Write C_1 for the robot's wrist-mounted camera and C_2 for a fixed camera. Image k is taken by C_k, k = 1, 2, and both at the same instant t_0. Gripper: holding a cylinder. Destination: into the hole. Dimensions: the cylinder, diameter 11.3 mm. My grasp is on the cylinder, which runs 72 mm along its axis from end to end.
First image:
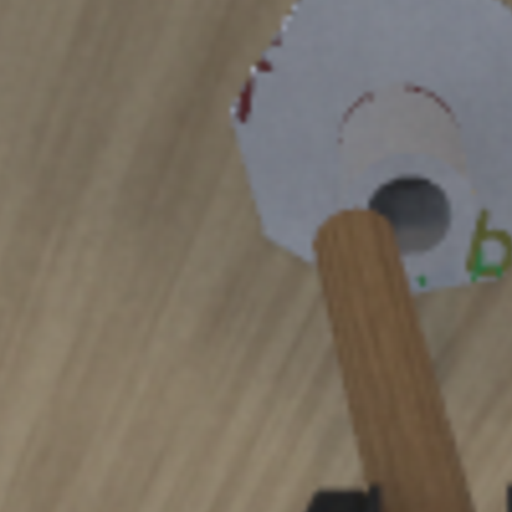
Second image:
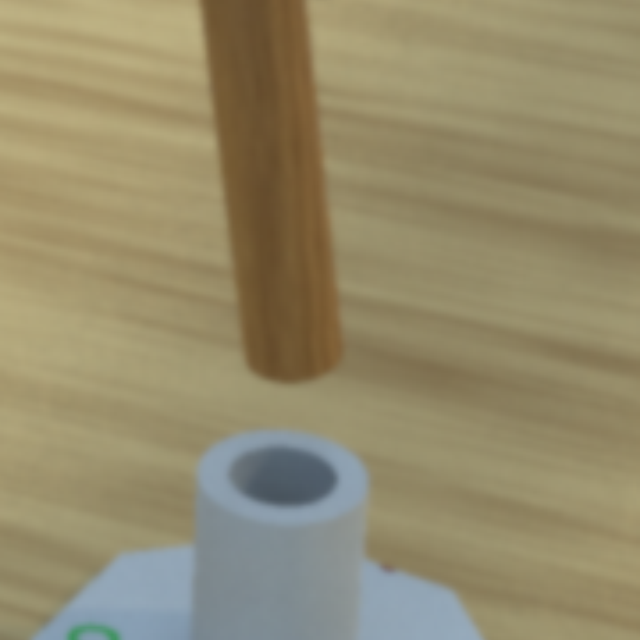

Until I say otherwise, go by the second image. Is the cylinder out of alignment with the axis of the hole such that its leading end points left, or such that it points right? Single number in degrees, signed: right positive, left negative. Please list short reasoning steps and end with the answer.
Leading end at (293, 351)
30 mm back along its center line: (269, 140)
If it were straight, that would be at (307, 119)
The difference has a component of 36.8 px left
At about 9.2 px/mm, that's 36.8 / 9.2 = 4.0 mm
Its tail end leans asin(4.0 / 30) = 8° that way, so its leading end points right
=> 8

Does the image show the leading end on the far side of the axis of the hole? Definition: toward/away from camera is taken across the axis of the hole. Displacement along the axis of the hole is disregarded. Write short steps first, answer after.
The second image: leading end at (293, 351), hole at (282, 476)
The first image: leading end at (354, 243), hole at (409, 216)
Let g be the gap along the axis, d the offset away from the second image's camera, and s the offset to the right in the second image
s ≈ 0.4 mm
In the second image it looks 14.2 mm out along the axis: 0.84 g + 0.55 d = 14.2
In the first image it looks -7.9 mm across the axis (right is positive): -0.96 d + 0.26 s = -7.9
Solving: g = 11.4 mm, d = 8.3 mm
=> yes

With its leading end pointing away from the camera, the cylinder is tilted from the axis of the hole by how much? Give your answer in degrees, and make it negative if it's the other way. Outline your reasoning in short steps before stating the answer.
If it were straight, the cylinder would be seen about 59° from end-on
It's seen about 51° from end-on
Its tail end leans 59 - 51 = 8° towards the camera, so its leading end points away from the camera
=> 8

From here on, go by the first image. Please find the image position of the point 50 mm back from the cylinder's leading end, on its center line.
(421, 505)

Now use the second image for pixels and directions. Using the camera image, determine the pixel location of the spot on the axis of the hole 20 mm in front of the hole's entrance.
(291, 325)

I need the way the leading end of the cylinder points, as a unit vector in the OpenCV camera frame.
[0.18, 0.82, 0.55]

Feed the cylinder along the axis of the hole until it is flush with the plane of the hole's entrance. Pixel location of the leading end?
(288, 437)

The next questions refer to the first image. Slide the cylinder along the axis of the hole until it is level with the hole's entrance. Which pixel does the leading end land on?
(352, 206)
